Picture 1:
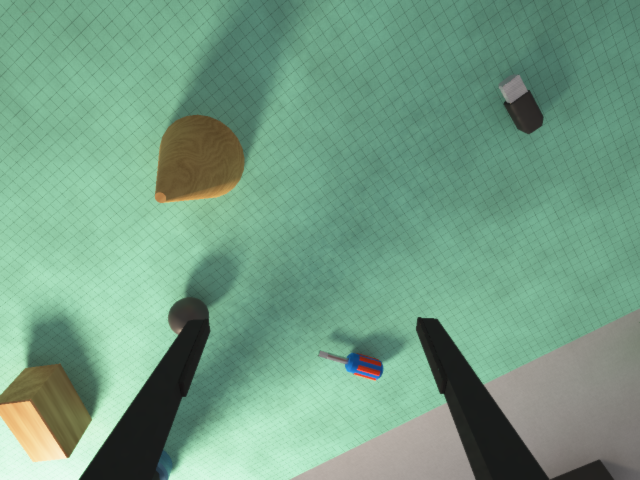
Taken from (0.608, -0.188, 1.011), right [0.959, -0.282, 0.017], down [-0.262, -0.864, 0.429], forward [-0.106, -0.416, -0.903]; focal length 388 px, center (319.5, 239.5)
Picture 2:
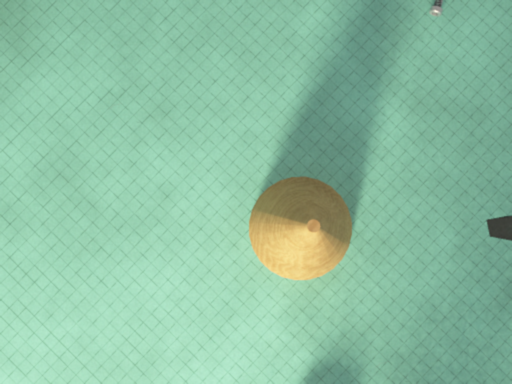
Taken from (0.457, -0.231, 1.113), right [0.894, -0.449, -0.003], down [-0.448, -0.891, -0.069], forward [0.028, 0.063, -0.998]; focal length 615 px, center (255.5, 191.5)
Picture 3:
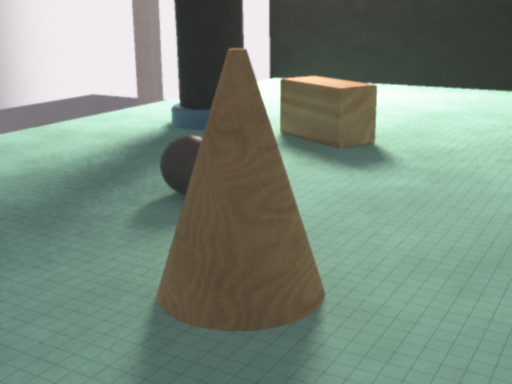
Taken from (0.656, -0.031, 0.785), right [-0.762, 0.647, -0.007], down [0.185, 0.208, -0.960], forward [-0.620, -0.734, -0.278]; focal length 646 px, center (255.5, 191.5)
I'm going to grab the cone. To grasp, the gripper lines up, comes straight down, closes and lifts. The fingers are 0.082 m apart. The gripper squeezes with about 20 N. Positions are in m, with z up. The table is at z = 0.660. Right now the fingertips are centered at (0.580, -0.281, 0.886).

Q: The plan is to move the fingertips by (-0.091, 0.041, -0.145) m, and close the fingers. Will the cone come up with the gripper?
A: Yes.

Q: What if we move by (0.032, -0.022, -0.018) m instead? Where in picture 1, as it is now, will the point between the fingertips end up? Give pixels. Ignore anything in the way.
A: (393, 319)

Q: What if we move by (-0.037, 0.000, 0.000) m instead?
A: (226, 345)

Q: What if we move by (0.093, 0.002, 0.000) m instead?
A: (553, 259)

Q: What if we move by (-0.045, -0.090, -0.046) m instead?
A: (285, 408)
